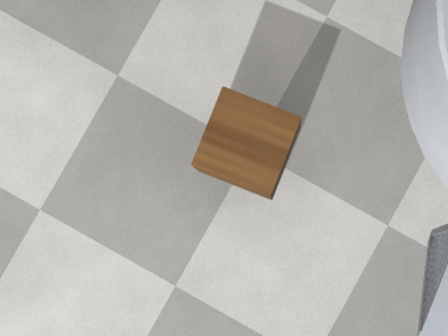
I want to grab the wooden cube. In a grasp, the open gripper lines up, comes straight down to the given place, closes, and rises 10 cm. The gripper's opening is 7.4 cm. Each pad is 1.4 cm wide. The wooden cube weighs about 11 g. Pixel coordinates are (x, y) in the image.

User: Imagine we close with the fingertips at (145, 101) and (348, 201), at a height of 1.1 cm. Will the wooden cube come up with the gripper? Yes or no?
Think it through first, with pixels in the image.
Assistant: Way in: clear.
The fingers overlap it by 1.6 cm from their tips.
Width at the pads: 2.7 cm
Once gripped, the pads press on it head-on.
Weight: about 11 g
Center of mass: (248, 145), 0.2 cm horizontally from the middle of where it's gripped
The pads can hold that.
Answer: Yes
